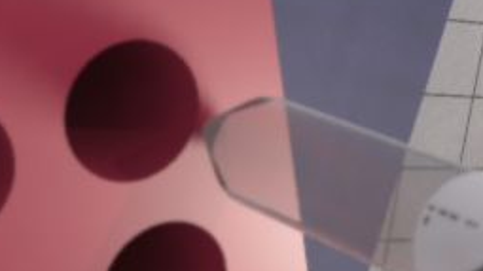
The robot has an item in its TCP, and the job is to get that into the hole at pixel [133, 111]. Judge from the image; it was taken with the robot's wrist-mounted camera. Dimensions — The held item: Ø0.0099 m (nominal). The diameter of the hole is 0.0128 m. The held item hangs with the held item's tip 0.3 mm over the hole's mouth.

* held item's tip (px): (214, 131)
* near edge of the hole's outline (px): (72, 82)
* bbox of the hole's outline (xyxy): [63, 39, 199, 182]
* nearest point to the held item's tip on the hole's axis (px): (135, 112)
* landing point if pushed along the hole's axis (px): (212, 130)

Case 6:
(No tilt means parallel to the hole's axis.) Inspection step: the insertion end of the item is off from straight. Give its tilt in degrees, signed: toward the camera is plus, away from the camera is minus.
-5.1°

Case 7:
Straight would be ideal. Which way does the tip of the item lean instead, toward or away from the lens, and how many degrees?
Away from the lens, 5.1°

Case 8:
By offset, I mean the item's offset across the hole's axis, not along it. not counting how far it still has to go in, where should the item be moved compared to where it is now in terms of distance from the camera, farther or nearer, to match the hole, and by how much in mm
nearer, 8.0 mm

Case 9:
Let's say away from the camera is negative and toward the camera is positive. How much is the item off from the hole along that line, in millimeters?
-8.0 mm

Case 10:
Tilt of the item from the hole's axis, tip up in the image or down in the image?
down

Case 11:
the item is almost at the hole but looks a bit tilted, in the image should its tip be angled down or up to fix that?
its tip should be angled up.
